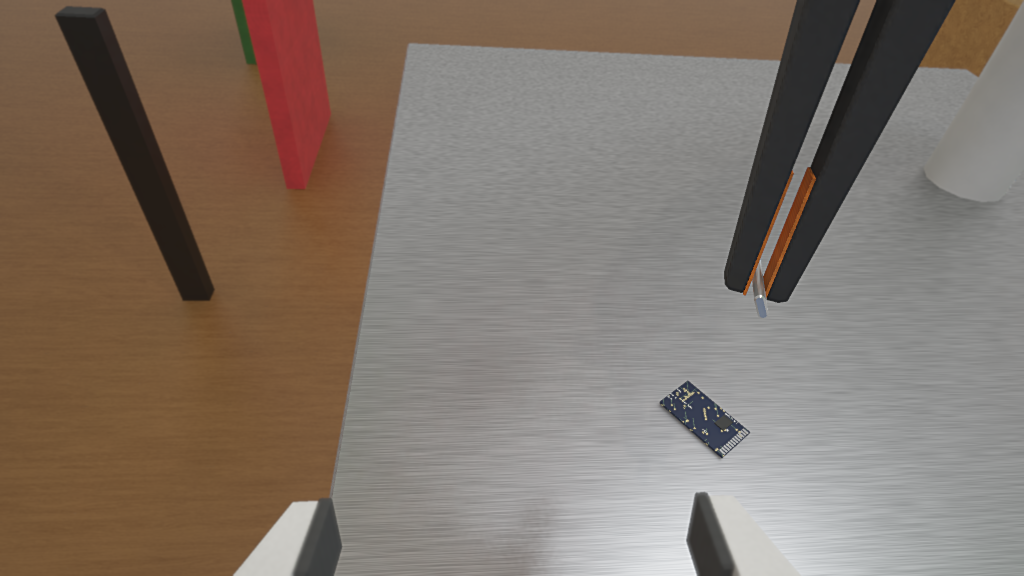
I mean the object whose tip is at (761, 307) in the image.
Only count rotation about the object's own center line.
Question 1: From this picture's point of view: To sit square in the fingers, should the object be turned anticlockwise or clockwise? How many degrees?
30° clockwise

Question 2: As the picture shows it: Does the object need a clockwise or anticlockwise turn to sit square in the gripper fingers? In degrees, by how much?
30° clockwise

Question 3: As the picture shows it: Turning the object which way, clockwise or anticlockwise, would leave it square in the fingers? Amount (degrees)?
30° clockwise

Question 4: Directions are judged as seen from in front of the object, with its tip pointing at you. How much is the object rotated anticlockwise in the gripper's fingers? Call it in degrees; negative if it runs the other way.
30
